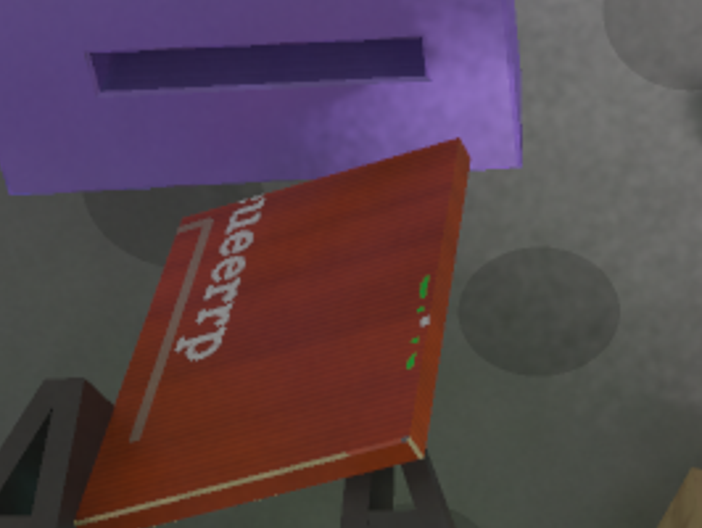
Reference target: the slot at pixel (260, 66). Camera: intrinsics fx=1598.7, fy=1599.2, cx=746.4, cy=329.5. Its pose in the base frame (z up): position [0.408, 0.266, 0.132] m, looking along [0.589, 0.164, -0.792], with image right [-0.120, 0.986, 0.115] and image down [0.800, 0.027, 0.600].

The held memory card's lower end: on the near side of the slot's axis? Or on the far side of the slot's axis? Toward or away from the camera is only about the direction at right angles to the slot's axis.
Far side
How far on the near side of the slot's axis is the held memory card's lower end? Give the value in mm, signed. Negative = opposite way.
-5.8
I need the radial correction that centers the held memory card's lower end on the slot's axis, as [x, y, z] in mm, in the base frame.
[-7.2, -5.2, 0.0]
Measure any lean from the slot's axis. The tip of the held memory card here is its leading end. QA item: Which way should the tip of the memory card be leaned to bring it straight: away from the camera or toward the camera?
The tip should be leaned 7° away from the camera.
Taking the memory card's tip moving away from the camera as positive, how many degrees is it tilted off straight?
-7°
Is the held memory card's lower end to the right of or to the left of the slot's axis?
Right
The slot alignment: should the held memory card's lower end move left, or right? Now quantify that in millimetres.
6.7 mm left
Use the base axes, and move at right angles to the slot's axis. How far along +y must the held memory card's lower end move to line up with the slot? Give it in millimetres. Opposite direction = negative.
-5.2
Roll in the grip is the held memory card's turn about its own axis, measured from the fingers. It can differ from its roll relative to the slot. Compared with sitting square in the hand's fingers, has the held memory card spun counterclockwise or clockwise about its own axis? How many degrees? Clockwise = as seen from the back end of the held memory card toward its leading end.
19° counterclockwise
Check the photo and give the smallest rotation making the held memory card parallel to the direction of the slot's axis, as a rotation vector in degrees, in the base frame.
[-4, -6, 0]
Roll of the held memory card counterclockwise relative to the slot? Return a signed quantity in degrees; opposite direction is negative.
19
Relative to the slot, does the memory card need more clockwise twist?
Yes.
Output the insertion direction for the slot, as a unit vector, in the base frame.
[0.00, 0.00, -1.00]
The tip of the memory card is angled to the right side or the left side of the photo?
It is angled to the right side.
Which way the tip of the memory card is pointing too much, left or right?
It points too much to the right.
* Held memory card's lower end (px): (325, 186)
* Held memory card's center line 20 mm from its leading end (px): (278, 363)
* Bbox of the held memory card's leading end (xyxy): [182, 135, 471, 236]
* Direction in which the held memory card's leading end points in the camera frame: [-0.03, -0.68, 0.74]
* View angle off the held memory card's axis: 39°
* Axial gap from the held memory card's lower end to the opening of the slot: 5.9 mm
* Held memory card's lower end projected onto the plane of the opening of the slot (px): (332, 148)
